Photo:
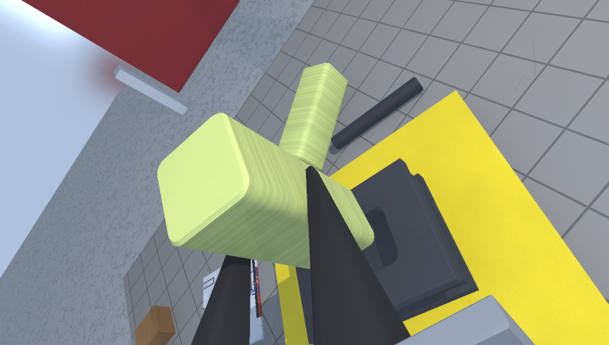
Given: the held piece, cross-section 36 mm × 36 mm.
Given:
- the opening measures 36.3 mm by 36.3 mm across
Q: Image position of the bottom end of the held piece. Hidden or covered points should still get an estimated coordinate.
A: (336, 229)

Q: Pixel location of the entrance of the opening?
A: (364, 244)

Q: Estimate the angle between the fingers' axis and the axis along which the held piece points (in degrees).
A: 61.7

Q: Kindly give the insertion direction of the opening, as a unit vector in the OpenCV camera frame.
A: [0.65, 0.38, 0.66]

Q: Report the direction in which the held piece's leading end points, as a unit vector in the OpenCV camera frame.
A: [0.53, 0.31, 0.79]

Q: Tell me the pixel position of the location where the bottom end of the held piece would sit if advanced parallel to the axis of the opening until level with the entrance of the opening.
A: (366, 242)

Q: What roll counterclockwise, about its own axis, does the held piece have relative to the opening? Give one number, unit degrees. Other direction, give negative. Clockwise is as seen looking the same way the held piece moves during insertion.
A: 6.3

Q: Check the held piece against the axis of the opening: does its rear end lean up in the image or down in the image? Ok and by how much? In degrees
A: 1.9° down

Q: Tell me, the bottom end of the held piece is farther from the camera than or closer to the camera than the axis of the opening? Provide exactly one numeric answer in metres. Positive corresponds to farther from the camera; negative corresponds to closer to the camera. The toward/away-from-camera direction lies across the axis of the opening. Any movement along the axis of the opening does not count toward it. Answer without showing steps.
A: -0.0012

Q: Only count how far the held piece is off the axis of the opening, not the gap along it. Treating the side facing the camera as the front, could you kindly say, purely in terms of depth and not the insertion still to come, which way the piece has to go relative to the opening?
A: Toward the back

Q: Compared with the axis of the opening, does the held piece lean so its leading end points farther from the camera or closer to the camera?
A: Farther

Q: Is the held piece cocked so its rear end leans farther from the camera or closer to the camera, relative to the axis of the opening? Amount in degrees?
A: 11.1° closer

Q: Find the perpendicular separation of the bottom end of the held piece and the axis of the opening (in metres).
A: 0.0017

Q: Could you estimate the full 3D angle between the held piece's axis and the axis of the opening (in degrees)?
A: 11.3
